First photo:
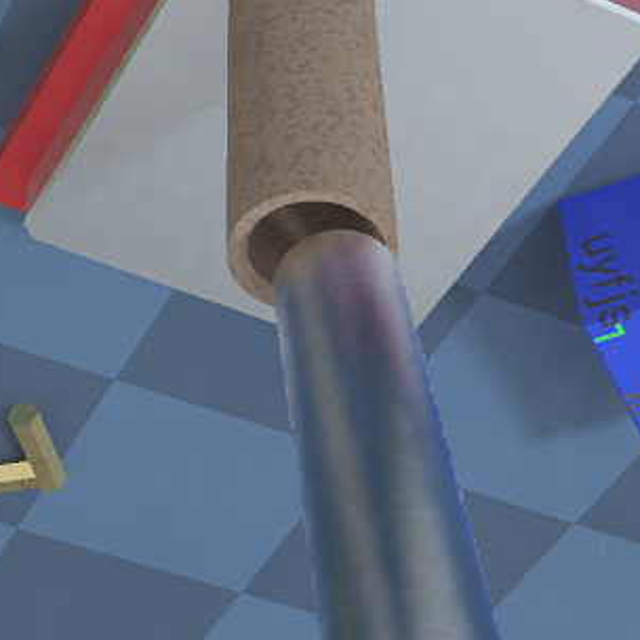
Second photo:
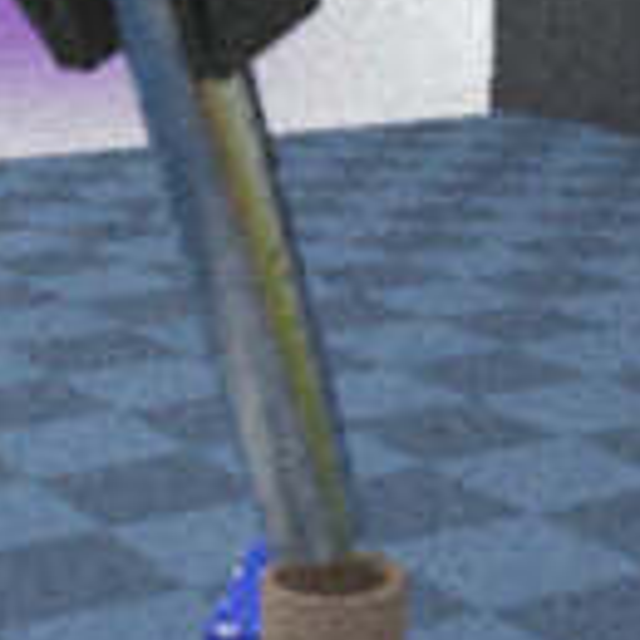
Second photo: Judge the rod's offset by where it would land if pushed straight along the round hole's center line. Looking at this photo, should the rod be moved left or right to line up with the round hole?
It should be moved right.
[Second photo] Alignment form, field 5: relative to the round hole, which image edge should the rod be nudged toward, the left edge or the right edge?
Right edge
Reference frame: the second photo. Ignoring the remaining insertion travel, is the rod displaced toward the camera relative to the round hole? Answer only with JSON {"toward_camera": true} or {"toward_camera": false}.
{"toward_camera": false}
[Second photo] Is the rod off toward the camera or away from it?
away
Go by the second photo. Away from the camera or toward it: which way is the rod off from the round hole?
away
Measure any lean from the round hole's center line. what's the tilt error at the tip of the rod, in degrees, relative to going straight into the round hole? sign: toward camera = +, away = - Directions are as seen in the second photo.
-13°
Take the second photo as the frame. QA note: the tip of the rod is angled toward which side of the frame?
Right
